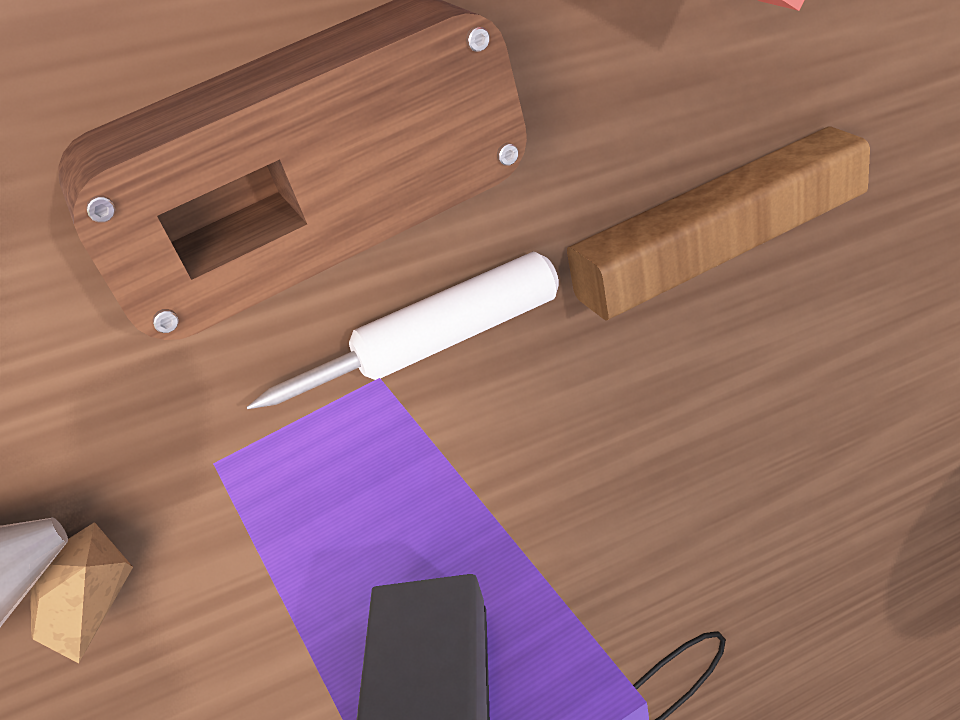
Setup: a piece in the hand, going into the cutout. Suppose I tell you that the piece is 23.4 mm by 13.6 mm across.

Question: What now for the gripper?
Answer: Tilt the piece's back end 2.7° left and 3.1° up in the image, pivoting on its leading end. Twist it 2.4° counterclockwise, as seen from its back end. Shift the piece 6.7 mm right and 8.7 mm up in the image. Then slide it straight in.
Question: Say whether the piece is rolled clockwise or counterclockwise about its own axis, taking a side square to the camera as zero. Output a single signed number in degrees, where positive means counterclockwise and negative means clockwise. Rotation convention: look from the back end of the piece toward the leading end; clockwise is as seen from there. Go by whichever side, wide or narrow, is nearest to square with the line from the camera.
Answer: -6.8
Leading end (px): (314, 455)
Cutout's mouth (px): (235, 220)
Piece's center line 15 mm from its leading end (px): (360, 526)
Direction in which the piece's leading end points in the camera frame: [-0.49, -0.50, 0.71]
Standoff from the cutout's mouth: 62.7 mm
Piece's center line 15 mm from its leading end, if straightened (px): (354, 523)
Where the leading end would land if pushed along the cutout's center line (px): (205, 271)
